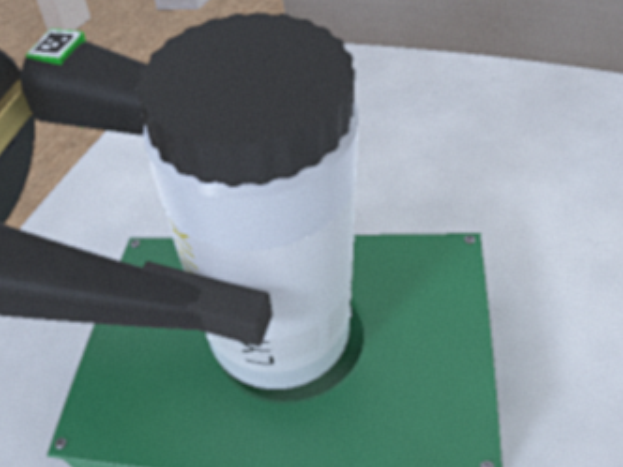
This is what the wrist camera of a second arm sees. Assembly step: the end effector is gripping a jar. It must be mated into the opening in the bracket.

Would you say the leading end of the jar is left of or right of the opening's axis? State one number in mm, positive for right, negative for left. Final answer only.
-4
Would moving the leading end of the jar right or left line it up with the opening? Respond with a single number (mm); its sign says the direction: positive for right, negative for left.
4
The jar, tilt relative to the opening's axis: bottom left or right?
Left
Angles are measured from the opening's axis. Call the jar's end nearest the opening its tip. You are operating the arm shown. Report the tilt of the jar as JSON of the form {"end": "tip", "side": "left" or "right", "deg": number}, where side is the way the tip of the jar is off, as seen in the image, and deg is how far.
{"end": "tip", "side": "left", "deg": 4}
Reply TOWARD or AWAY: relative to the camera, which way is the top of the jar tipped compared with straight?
TOWARD
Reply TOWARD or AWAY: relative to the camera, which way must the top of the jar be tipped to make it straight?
AWAY
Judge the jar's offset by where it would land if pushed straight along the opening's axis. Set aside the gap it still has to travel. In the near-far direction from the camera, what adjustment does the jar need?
Move it farther from the camera.
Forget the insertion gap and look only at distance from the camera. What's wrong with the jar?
Too close to the camera.
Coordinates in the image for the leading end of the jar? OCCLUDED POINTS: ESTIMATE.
(278, 326)
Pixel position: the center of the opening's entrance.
(292, 337)
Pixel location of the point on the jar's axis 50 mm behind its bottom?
(266, 244)
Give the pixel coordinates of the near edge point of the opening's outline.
(309, 396)
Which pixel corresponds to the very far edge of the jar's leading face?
(265, 274)
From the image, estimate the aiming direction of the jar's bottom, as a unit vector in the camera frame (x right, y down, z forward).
[-0.04, 0.61, 0.79]
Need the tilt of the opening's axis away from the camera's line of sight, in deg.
37°
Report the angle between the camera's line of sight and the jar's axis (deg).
29°
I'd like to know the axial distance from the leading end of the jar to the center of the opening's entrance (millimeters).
16 mm
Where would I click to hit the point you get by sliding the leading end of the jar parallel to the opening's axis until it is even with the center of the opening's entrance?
(285, 351)
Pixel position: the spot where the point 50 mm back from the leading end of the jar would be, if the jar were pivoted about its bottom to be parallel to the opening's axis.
(250, 228)
